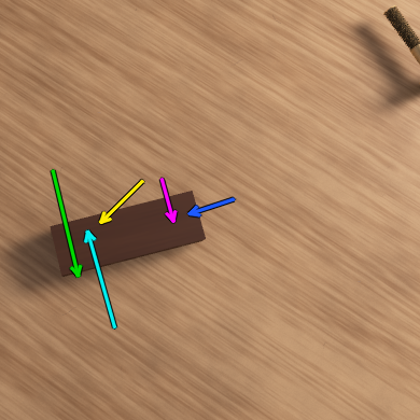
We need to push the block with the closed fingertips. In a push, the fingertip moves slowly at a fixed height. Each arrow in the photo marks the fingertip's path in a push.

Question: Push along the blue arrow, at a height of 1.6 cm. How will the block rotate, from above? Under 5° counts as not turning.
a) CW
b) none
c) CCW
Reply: b
